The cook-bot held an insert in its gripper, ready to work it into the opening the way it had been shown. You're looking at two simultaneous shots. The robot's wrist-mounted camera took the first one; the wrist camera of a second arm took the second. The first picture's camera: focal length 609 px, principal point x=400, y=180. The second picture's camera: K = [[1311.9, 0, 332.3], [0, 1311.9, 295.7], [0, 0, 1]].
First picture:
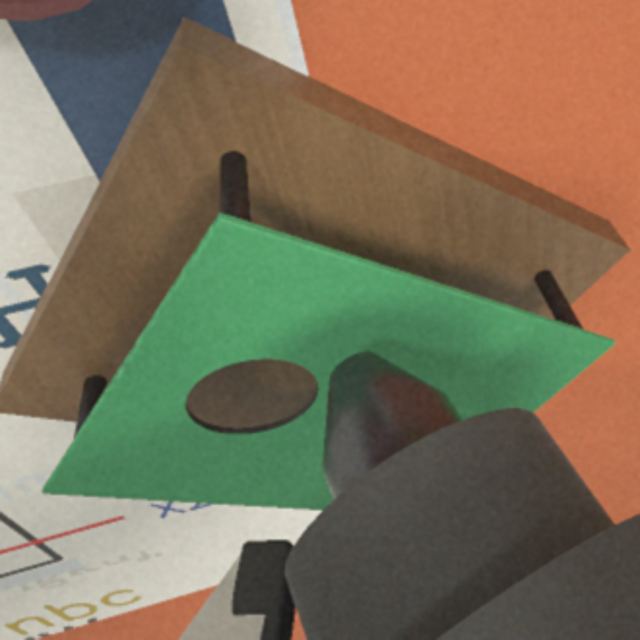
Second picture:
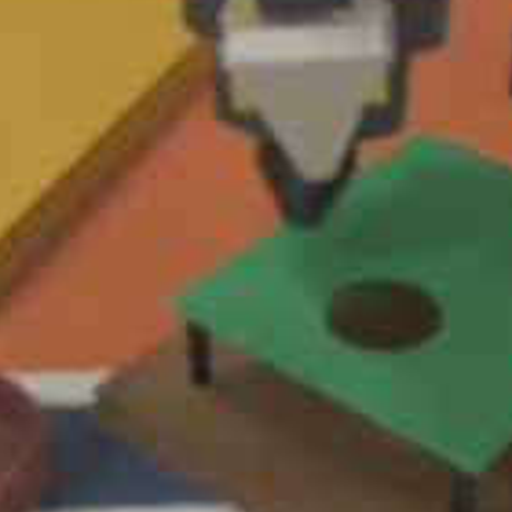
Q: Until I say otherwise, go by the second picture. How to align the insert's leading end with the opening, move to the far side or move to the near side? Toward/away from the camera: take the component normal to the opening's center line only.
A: Near side
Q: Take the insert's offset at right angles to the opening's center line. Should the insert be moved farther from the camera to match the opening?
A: No
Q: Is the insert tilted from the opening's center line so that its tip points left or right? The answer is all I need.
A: Left
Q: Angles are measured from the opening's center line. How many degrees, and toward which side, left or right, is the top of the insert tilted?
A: 2.8 degrees, right
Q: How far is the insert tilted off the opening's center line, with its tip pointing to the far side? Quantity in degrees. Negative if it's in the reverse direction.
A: -14.1
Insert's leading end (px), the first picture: x=354, y=369
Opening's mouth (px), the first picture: x=253, y=398
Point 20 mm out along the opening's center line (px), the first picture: x=259, y=499
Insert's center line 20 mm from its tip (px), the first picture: x=407, y=473
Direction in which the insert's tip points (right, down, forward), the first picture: [-0.46, -0.59, 0.66]
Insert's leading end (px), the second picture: x=302, y=221
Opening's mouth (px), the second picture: x=382, y=314
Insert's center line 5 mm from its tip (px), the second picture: x=303, y=200
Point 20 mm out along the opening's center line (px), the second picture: x=386, y=239
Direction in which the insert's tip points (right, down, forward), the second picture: [-0.07, 0.92, 0.40]
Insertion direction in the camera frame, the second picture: [-0.01, 0.79, 0.61]
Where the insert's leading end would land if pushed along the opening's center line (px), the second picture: x=302, y=258
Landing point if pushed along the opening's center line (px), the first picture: x=344, y=322
